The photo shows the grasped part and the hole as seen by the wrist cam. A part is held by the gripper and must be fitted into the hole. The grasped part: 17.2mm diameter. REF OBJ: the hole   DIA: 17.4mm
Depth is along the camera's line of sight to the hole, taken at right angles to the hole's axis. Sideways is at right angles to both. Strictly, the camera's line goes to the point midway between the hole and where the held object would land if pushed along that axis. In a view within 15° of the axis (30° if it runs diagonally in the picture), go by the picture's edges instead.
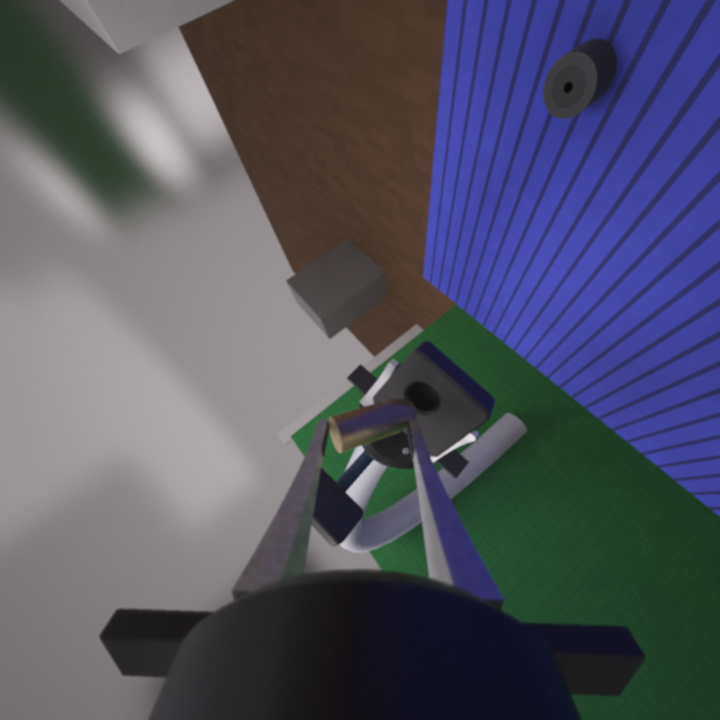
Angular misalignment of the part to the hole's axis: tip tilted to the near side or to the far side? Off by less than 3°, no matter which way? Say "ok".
near side
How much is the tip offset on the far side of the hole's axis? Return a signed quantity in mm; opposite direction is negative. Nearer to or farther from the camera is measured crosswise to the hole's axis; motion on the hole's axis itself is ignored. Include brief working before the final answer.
Tip at [410, 410], hole at [421, 398]
Gap along the axis ≈ 7.5 mm
Pushed straight in, it lands at [415, 403]
Its miss has a component of 7.6 px to the far side
Scale that way ≈ 1.53 px/mm
Offset = 7.6 / 1.53 = 5.0 mm
Answer: 5.0
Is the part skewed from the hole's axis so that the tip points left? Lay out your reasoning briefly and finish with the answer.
Tip at [410, 410]
30 mm back along its center line: [357, 427]
If it were straight, that would be at [384, 444]
The difference has a component of 33.2 px left
At about 2.22 px/mm, that's 33.2 / 2.22 = 15.0 mm
Its rear end leans asin(15.0 / 30) = 30° that way, so its tip points right
Answer: no
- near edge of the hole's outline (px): [430, 387]
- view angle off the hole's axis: 36°
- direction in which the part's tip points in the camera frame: [0.90, -0.21, 0.37]
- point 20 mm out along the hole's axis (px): [407, 418]
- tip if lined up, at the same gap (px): [416, 405]
